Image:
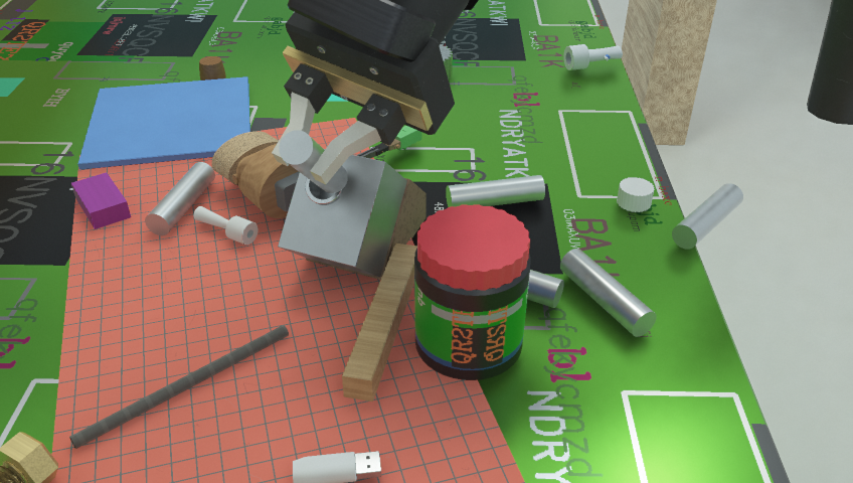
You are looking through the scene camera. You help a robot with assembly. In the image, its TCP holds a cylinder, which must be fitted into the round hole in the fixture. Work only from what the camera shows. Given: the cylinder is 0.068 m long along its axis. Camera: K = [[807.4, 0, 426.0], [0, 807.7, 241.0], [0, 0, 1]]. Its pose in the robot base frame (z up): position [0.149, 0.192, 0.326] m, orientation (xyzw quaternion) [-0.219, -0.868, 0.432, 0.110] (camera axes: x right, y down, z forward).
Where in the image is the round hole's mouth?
[323, 184]
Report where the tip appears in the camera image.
[332, 178]
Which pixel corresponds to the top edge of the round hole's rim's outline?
[324, 168]
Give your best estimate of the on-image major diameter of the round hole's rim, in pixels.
32 px
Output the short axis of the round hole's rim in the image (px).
29 px
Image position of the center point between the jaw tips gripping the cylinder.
[298, 168]
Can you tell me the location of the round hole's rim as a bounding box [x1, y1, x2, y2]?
[308, 168, 338, 199]
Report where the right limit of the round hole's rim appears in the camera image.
[338, 183]
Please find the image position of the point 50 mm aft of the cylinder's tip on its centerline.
[306, 156]
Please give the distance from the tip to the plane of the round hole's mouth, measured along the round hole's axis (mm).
4.5 mm
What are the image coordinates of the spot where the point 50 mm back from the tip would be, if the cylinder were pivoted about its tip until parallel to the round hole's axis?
[297, 154]
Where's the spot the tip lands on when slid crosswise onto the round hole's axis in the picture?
[320, 182]
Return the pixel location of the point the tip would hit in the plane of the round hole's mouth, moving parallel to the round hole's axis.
[335, 180]
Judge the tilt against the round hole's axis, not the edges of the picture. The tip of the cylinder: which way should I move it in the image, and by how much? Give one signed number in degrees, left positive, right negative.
-6°
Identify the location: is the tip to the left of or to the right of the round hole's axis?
Right
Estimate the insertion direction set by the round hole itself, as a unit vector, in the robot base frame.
[-0.54, -0.45, -0.71]
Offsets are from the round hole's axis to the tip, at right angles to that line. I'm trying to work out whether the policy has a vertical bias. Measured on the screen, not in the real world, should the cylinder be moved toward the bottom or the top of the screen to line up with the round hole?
Bottom
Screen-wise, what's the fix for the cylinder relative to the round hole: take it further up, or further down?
Take it further down on the screen.
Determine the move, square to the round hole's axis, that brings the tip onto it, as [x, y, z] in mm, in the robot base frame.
[6.4, -3.4, -2.8]
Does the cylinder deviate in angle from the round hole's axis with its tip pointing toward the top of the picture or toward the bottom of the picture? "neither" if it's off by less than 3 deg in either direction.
neither
